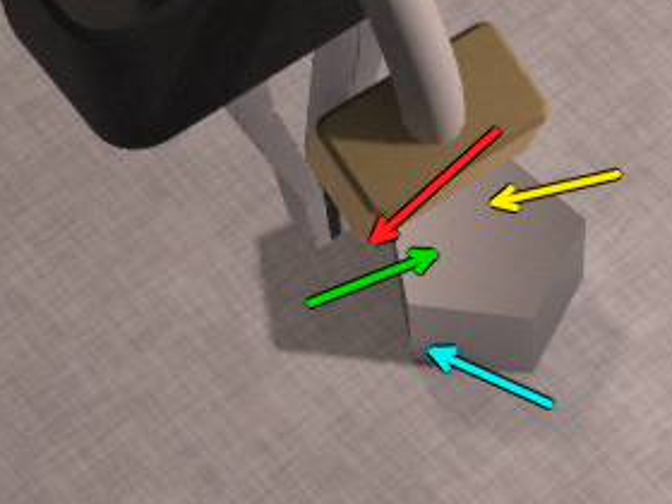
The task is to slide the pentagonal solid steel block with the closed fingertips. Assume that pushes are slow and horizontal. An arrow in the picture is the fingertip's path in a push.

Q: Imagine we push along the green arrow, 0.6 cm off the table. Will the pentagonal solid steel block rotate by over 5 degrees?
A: Yes
